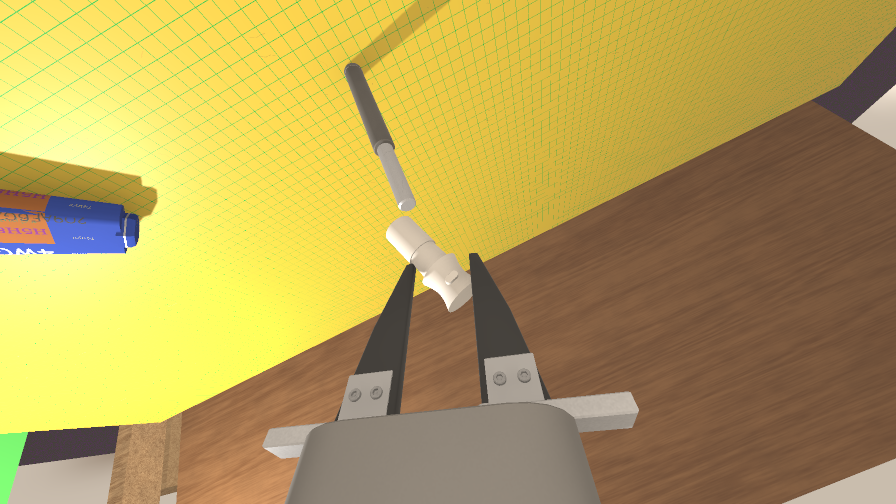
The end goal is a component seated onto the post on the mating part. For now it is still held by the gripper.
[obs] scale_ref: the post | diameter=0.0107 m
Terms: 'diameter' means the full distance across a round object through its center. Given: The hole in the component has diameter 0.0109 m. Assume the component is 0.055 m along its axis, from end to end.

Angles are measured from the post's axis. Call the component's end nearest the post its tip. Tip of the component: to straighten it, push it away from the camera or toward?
Away

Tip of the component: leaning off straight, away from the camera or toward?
Toward

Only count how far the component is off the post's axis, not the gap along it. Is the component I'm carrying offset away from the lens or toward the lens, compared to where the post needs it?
It's offset away from the lens.

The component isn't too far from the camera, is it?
Yes, it is.

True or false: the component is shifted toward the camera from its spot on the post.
False

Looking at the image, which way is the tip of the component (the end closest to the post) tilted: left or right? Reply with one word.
left

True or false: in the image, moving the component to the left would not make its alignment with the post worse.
False
